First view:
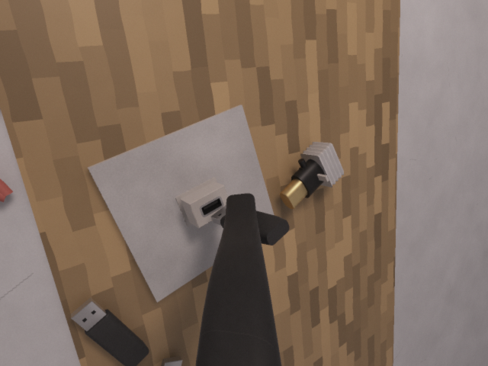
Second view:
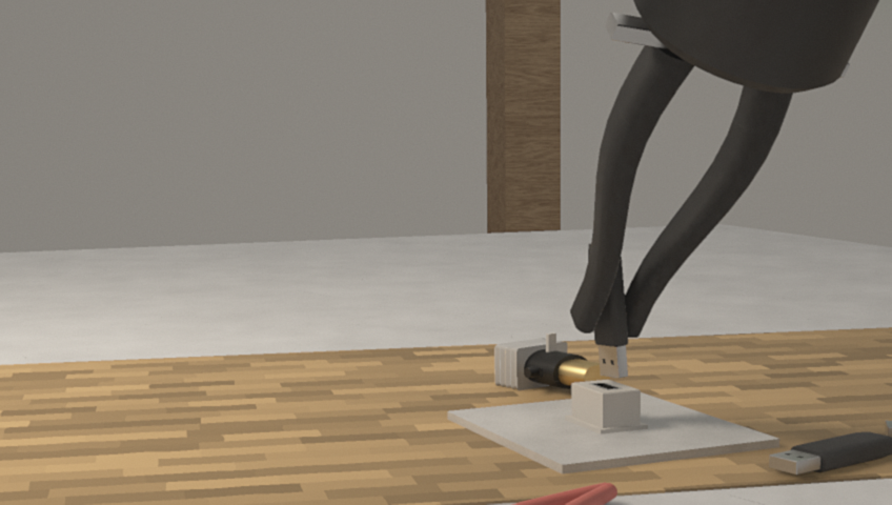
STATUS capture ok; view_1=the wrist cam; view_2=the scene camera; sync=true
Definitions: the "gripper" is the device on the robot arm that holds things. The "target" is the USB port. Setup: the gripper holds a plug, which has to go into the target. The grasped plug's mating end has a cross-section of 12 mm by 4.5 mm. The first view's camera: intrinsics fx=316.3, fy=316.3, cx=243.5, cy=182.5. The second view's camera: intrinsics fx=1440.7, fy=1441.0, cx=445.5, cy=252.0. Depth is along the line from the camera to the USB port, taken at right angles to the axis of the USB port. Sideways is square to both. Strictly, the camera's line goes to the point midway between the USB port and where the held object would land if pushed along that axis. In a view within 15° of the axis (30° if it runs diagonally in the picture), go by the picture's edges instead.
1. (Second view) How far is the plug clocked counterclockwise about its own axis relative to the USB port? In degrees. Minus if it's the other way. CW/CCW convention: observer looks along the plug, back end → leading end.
6
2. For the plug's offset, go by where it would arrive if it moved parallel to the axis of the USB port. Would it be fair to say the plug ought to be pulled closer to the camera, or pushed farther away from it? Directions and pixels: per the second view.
pulled
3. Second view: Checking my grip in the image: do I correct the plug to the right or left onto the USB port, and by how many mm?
Left, 3.2 mm
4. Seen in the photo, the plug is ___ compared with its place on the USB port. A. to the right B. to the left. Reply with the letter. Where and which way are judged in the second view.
A
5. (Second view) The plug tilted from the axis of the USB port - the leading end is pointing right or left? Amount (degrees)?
5° right
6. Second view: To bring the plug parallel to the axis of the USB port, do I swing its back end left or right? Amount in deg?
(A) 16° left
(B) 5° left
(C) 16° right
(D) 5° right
D
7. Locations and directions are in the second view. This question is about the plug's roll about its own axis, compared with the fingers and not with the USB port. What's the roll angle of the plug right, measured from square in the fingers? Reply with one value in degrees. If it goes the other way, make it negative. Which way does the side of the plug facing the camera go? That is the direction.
12
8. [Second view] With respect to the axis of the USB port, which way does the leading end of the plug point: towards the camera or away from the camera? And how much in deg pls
1° towards
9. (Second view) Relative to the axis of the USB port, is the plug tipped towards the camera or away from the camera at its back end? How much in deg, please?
1° away
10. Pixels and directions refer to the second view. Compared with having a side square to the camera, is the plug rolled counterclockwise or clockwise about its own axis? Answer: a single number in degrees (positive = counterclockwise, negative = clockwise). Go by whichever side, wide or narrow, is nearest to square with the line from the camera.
36
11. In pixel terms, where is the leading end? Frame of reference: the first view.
(220, 213)
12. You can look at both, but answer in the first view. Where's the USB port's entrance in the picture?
(211, 206)
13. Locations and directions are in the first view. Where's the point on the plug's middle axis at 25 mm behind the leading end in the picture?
(245, 221)
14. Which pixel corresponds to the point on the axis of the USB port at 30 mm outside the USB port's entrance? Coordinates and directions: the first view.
(240, 220)
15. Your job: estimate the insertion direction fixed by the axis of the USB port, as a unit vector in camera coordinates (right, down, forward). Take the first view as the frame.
[-0.55, -0.17, 0.82]
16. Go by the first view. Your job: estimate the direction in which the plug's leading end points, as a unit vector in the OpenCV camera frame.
[-0.57, -0.09, 0.82]
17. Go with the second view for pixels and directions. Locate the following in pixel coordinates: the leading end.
(614, 375)
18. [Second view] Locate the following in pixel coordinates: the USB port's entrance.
(605, 386)
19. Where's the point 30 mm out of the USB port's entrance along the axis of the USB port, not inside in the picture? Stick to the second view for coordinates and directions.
(605, 307)
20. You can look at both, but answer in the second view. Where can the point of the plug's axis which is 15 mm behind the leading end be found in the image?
(611, 336)
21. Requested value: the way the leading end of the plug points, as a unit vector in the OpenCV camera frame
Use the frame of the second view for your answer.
[0.09, 0.99, 0.07]
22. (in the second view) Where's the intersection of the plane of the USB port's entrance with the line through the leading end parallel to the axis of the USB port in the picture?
(614, 384)
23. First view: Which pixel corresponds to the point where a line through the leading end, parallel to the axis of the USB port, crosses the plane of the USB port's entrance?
(217, 212)
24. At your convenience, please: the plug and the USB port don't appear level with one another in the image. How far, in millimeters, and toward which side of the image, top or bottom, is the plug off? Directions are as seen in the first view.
Toward the bottom, 1.5 mm
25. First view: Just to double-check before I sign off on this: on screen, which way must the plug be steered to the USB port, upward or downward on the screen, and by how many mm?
Upward, 1.5 mm
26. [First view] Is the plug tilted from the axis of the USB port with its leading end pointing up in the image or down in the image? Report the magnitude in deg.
5° down
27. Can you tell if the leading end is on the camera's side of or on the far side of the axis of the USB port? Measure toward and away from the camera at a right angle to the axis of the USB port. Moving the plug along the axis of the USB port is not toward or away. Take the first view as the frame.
far side
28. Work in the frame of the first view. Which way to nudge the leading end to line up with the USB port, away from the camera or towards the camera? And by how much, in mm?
5.0 mm towards
